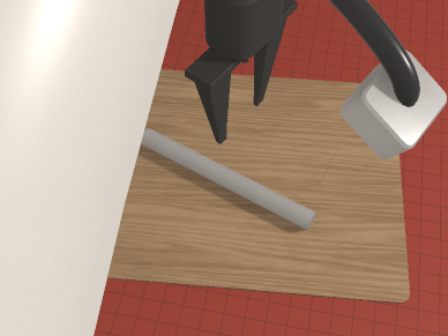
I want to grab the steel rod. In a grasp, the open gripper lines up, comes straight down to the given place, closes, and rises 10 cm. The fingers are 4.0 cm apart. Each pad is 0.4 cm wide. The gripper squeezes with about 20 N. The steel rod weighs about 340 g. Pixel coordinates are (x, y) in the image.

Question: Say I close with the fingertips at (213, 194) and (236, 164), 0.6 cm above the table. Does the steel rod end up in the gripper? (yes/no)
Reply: yes
